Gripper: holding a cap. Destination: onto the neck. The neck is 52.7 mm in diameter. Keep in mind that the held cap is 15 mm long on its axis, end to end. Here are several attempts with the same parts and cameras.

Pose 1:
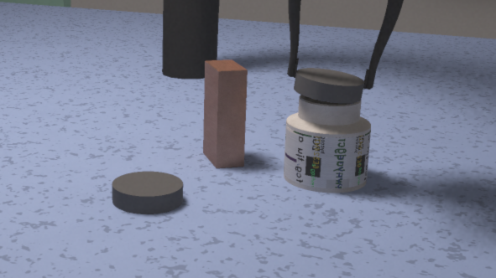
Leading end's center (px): (327, 93)
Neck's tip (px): (330, 97)

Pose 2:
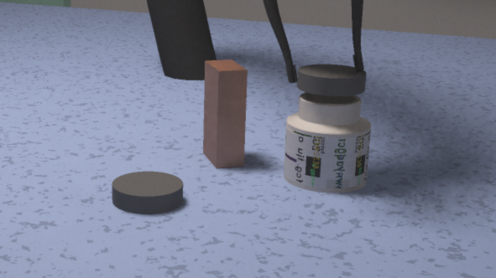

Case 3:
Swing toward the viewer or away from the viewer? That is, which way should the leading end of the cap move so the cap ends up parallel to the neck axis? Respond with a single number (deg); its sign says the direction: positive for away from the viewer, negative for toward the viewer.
0
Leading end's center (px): (330, 88)
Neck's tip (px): (330, 97)

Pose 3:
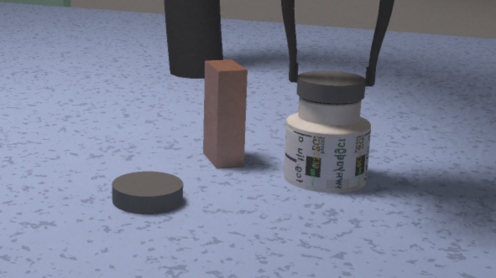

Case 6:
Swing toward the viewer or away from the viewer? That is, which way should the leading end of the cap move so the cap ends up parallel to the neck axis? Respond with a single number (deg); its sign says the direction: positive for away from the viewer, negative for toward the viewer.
0
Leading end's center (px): (330, 95)
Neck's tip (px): (330, 97)

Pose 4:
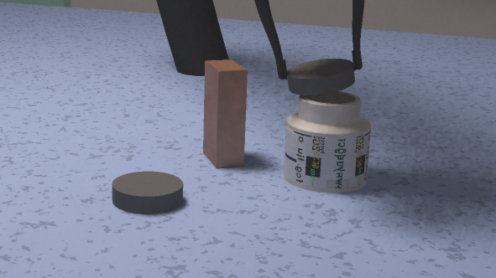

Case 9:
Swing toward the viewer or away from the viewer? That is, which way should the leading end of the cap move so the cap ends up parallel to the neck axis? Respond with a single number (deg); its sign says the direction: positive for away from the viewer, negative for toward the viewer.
-4
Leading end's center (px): (321, 84)
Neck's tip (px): (330, 97)

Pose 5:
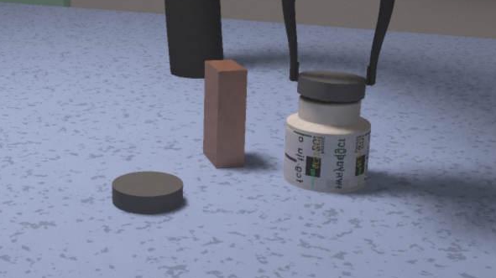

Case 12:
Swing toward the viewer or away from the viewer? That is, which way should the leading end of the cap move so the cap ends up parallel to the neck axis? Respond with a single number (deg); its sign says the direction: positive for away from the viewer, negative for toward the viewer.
2
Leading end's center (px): (330, 94)
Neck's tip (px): (330, 97)

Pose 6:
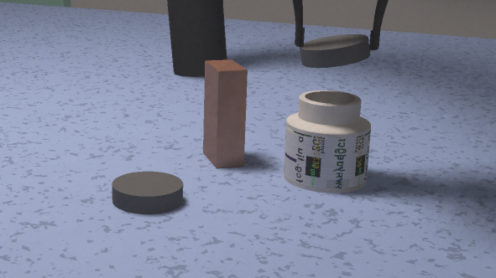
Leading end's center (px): (335, 59)
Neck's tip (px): (330, 97)

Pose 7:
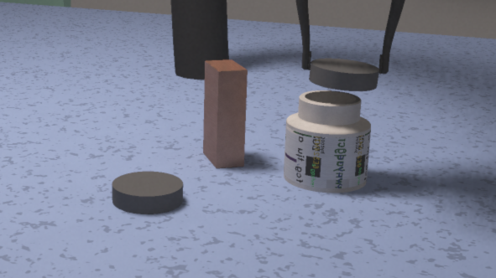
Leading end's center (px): (342, 82)
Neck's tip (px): (330, 97)

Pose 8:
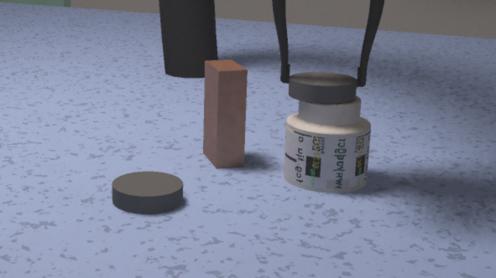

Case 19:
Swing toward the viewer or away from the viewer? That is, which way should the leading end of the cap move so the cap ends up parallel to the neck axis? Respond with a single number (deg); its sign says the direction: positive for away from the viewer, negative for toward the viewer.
1
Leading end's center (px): (321, 95)
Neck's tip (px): (330, 97)
